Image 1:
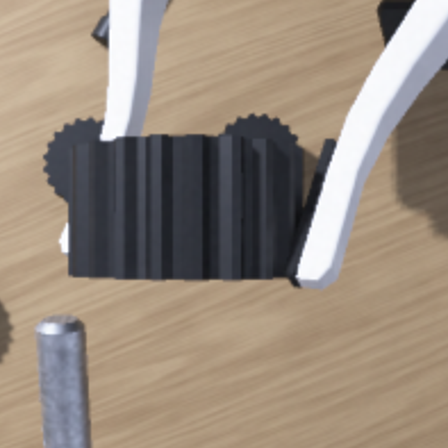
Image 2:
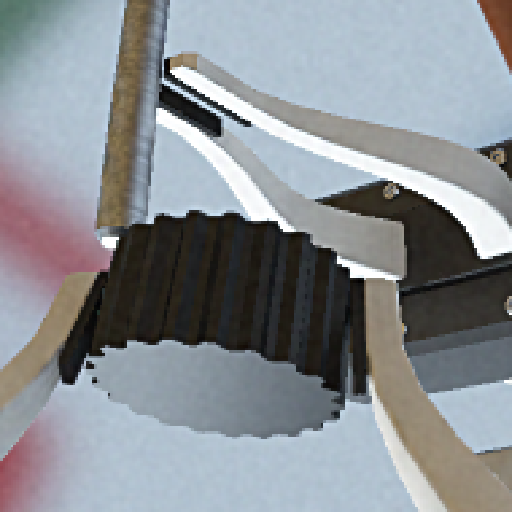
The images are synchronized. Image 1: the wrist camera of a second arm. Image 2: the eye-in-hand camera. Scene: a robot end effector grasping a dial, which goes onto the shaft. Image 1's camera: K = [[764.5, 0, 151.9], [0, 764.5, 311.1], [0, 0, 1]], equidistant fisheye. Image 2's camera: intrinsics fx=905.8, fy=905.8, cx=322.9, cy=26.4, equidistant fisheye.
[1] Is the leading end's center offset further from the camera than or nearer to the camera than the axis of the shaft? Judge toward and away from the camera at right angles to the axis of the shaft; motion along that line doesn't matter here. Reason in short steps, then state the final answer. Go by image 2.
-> Image 2: leading end at (232, 276), shaft at (119, 243)
Image 1: leading end at (186, 275), shaft at (59, 319)
Let g be the gap along the axis, d the offset away from image 2's camera, and s the offset to the right in image 2
s ≈ 17.6 mm
In image 2 it looks 3.1 mm out along the axis: 0.94 g + 0.35 d - 0.02 s = 3.1
In image 1 it looks 19.5 mm across the axis (right is positive): -0.81 d + 0.59 s = 19.5
Solving: g = 7.9 mm, d = -11.3 mm
Answer: Nearer
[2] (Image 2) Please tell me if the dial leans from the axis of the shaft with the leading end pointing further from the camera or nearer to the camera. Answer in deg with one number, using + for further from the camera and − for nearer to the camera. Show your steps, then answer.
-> If it were straight, the dial would be seen about 71° from end-on
It's seen about 62° from end-on
Its tail end leans 71 - 62 = 9° nearer to the camera, so its leading end points further from the camera
Answer: +9
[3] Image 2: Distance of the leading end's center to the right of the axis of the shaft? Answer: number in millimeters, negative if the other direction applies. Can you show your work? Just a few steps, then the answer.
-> Leading end at (232, 276), shaft at (119, 243)
Gap along the axis ≈ 7.9 mm
Pushed straight on, it lands at (234, 226)
Its miss has a component of 113.7 px to the right
Scale that way ≈ 6.45 px/mm
Offset = 113.7 / 6.45 = 17.6 mm
Answer: +17.6
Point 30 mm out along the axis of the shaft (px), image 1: (51, 132)
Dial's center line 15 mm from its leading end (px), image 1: (186, 176)
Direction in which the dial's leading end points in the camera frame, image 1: [0.00, 1.00, 0.08]
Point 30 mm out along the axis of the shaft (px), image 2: (103, 427)
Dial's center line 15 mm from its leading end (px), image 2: (217, 369)
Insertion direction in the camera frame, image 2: [0.00, -0.82, 0.58]
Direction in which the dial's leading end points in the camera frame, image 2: [0.09, -0.71, 0.70]
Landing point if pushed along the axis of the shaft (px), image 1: (186, 325)
